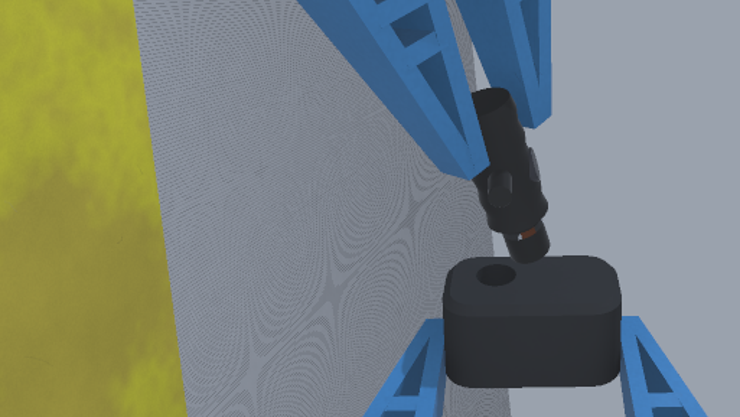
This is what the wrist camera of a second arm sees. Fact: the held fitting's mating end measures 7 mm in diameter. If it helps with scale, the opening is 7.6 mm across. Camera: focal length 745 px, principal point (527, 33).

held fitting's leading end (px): (530, 250)
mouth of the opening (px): (496, 274)
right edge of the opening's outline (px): (516, 274)
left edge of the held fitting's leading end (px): (510, 255)
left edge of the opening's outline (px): (476, 275)
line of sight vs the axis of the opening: 59 degrees
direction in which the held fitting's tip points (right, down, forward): [0.28, 0.90, 0.34]
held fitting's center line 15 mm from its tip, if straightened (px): (529, 166)
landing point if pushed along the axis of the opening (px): (531, 319)
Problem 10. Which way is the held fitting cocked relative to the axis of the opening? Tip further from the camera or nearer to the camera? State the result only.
further
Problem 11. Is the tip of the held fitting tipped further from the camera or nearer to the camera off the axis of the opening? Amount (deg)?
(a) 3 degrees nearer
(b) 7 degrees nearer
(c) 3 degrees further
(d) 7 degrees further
d
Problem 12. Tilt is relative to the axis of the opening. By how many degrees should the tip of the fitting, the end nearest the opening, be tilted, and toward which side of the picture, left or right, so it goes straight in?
15° to the left
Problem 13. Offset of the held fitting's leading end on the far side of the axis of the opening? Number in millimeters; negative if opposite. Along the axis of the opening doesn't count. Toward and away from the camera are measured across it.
-14.3
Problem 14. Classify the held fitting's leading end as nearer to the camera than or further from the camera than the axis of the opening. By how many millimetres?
14.3 mm nearer
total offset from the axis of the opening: 15.6 mm
